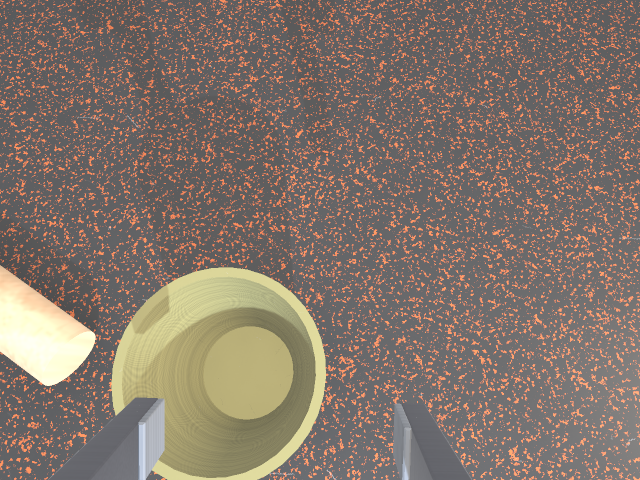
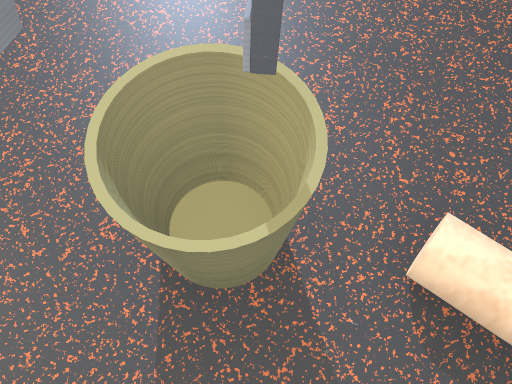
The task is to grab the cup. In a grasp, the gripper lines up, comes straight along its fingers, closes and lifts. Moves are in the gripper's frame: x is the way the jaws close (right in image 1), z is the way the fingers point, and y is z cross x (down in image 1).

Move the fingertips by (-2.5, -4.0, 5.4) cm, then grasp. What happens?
It slips out of the fingers as they lift.

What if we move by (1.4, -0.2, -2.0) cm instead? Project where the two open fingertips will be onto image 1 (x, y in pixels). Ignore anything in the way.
(193, 452) and (460, 458)

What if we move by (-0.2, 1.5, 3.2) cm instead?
(189, 422) and (372, 426)

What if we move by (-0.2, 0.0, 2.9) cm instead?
(187, 385) and (374, 389)

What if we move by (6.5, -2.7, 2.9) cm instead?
(375, 316) and (564, 320)

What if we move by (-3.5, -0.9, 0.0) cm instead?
(45, 389) and (275, 394)

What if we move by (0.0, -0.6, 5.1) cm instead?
(207, 349) and (373, 353)

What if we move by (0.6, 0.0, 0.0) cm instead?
(185, 423) and (413, 428)

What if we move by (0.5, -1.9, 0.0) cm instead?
(181, 360) and (411, 365)
